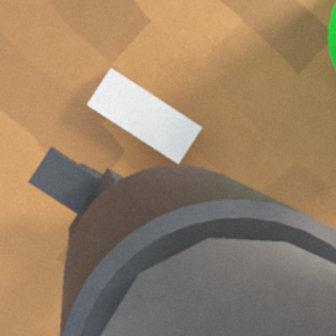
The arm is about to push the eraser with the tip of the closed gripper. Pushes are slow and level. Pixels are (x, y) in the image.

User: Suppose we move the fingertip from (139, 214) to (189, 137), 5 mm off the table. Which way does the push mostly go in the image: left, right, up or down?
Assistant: up

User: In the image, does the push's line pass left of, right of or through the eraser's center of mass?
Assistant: Right of it

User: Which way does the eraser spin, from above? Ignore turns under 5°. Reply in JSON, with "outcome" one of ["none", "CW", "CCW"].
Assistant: {"outcome": "CCW"}
